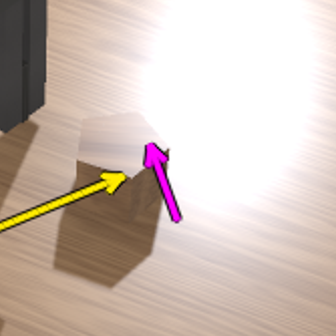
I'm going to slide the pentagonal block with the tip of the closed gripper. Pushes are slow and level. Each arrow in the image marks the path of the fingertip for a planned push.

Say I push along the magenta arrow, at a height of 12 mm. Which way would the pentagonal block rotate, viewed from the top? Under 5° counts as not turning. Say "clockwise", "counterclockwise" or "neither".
counterclockwise
